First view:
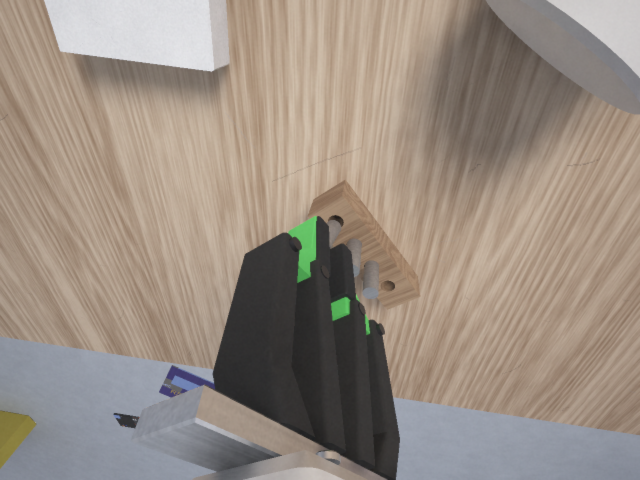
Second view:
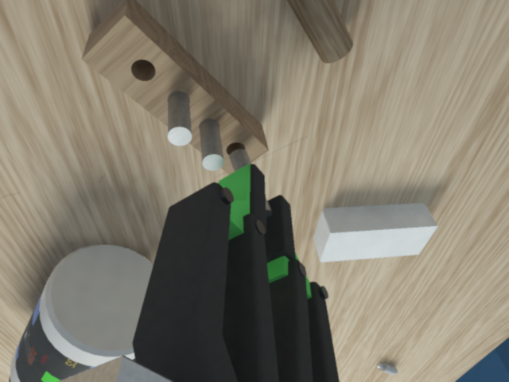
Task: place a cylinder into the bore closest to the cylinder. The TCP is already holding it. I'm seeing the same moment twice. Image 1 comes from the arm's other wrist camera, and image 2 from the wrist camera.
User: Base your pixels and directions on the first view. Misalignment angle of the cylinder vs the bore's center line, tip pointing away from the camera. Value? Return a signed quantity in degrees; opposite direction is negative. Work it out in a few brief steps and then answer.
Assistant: Tip at (333, 227)
10 mm back along its center line: (327, 236)
If it were straight, that would be at (331, 239)
The difference has a component of 1.6 px toward the camera
At about 1.81 px/mm, that's 1.6 / 1.81 = 0.9 mm
Its tail end leans asin(0.9 / 10) = 5° that way, so its tip points away from the camera
Answer: 5

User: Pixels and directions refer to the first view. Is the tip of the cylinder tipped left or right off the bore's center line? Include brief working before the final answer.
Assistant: Tip at (333, 227)
10 mm back along its center line: (327, 236)
If it were straight, that would be at (331, 239)
The difference has a component of 4.0 px left
At about 2.22 px/mm, that's 4.0 / 2.22 = 1.8 mm
Its tail end leans asin(1.8 / 10) = 10° that way, so its tip points right
Answer: right

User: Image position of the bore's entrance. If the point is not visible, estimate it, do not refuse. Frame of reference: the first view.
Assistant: (335, 222)

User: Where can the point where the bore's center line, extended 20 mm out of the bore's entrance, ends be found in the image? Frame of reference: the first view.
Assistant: (330, 246)

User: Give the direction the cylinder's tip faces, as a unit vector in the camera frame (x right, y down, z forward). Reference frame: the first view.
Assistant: [0.31, -0.45, 0.84]

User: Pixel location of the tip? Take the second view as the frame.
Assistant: (238, 155)

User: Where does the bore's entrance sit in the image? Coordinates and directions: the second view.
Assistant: (235, 149)

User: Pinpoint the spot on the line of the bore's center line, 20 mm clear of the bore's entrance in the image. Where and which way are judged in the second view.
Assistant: (242, 184)

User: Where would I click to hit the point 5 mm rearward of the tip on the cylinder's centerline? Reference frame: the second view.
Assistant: (241, 164)

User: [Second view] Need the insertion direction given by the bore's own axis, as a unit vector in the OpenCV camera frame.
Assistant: [-0.15, -0.72, 0.68]

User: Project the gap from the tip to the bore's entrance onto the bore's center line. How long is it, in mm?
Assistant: 4.2 mm

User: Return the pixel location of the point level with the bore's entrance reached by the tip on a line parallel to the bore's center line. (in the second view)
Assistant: (237, 149)

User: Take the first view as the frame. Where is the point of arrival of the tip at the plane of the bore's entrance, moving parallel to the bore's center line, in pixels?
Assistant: (334, 222)
